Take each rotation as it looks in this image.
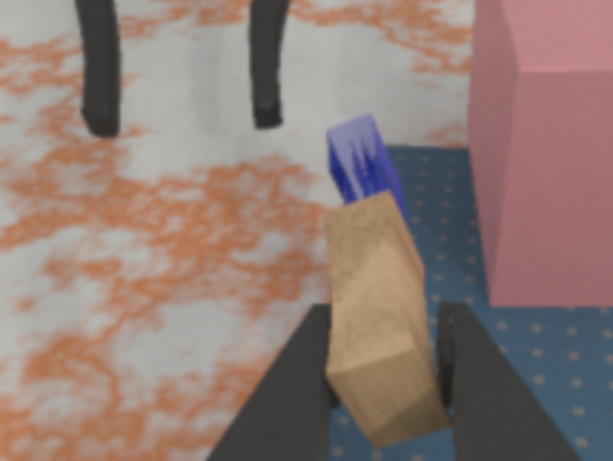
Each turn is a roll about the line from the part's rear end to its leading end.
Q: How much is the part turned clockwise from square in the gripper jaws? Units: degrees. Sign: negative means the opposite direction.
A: -19.3
